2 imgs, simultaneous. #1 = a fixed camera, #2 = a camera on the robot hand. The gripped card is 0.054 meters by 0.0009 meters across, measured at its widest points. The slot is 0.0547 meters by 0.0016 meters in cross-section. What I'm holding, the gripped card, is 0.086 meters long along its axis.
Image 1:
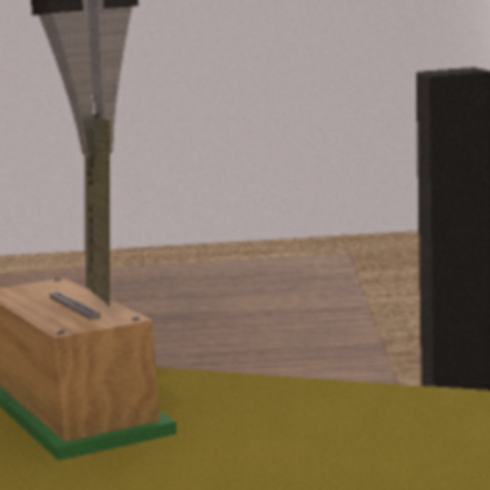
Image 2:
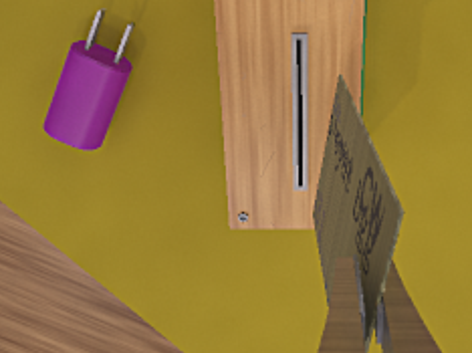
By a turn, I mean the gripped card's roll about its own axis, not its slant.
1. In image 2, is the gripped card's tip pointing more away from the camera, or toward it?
away
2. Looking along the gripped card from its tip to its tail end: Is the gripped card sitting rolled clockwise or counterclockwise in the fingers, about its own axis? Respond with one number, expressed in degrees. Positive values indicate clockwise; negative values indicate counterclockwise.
-9
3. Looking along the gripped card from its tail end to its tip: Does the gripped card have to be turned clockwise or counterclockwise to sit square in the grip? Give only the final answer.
counterclockwise
